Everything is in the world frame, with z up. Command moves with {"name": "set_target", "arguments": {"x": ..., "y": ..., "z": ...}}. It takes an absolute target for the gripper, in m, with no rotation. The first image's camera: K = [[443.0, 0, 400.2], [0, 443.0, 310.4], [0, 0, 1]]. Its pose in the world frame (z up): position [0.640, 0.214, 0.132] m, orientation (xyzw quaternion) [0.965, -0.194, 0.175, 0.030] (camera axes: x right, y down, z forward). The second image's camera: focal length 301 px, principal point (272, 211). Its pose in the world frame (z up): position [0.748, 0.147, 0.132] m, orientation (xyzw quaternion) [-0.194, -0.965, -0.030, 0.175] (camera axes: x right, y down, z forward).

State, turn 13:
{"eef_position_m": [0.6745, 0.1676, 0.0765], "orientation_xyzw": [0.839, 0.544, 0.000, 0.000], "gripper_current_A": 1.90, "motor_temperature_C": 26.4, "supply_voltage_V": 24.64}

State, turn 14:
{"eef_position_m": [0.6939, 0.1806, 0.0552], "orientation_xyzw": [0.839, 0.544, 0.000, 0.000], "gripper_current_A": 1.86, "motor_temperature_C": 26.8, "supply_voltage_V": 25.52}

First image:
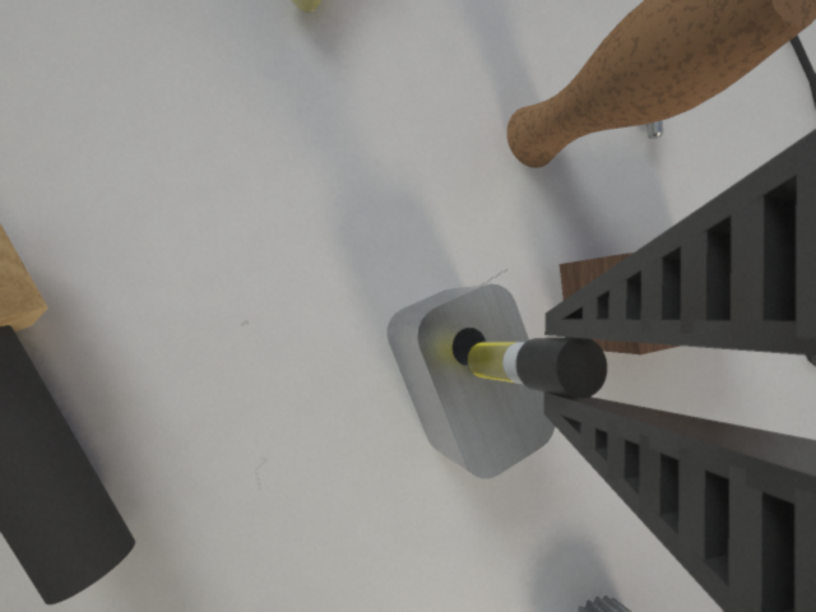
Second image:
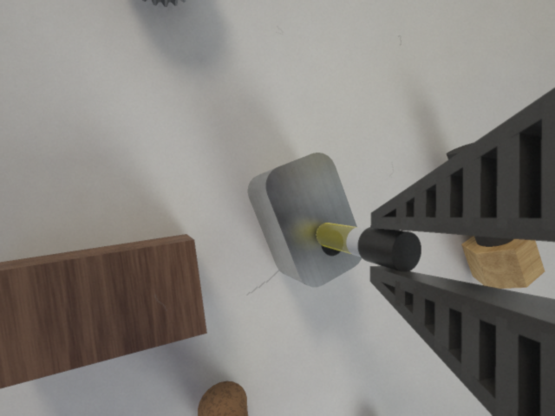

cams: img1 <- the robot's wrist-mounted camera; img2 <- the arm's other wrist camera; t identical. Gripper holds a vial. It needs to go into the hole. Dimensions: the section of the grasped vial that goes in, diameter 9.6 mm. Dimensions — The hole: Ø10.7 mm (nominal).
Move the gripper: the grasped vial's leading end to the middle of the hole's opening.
{"name": "set_target", "arguments": {"x": 0.6920, "y": 0.1854, "z": 0.0547}}

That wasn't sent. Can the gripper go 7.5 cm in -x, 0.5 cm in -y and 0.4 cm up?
{"name": "set_target", "arguments": {"x": 0.6189, "y": 0.1756, "z": 0.0592}}
